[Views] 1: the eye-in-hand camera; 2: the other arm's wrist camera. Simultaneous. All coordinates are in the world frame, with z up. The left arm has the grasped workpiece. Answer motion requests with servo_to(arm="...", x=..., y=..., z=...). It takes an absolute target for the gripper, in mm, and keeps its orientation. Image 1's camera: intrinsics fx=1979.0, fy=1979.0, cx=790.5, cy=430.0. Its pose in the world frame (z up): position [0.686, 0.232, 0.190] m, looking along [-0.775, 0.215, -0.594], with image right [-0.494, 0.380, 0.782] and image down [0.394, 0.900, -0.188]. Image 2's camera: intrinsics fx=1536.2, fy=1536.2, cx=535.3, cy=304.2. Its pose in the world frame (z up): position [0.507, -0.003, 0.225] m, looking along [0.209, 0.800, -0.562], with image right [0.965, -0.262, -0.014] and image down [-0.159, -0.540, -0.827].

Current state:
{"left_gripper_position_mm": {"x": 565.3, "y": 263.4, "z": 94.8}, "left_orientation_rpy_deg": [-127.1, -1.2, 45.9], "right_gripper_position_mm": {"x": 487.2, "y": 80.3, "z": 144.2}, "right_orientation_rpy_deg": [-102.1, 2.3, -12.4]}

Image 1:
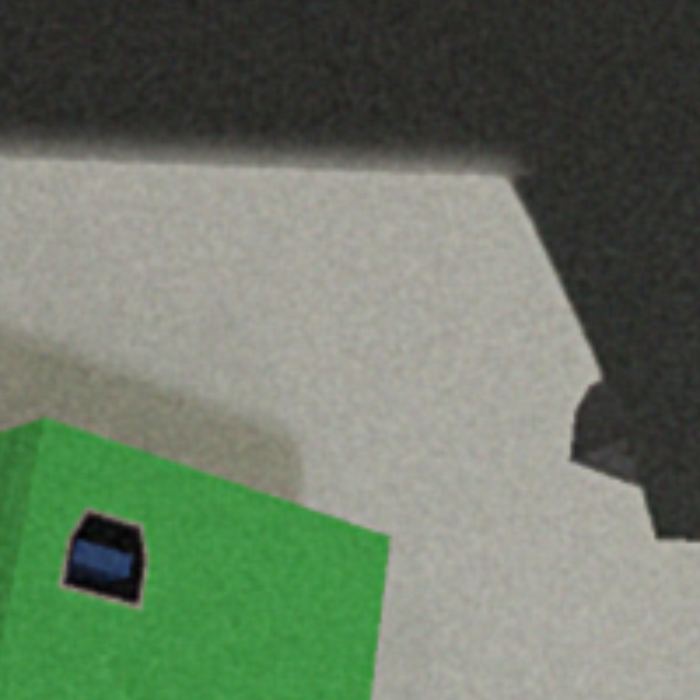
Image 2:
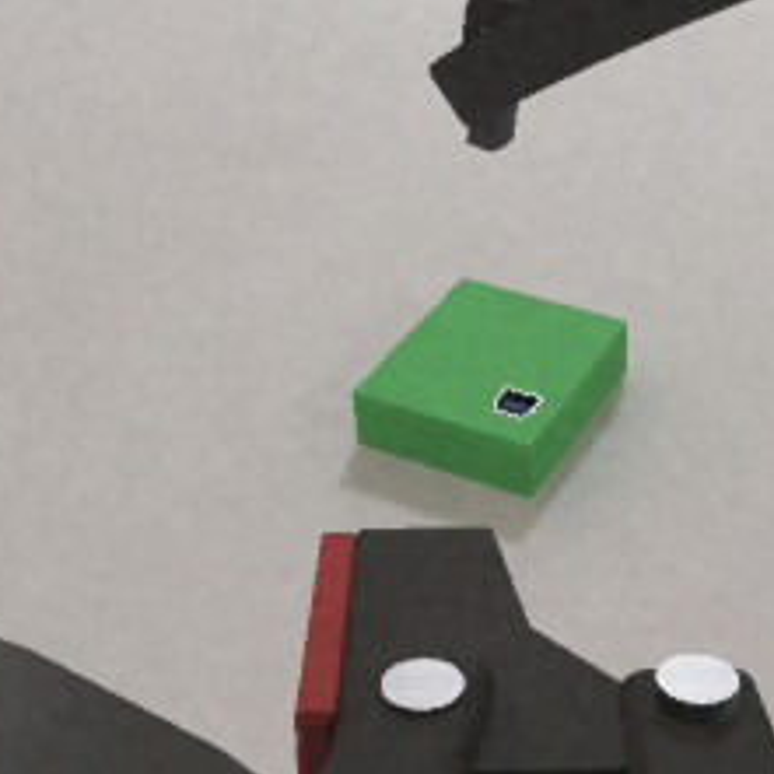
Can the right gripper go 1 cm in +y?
servo_to(arm="right", x=487.2, y=90.3, z=144.2)

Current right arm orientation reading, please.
[-102.1, 2.3, -12.4]
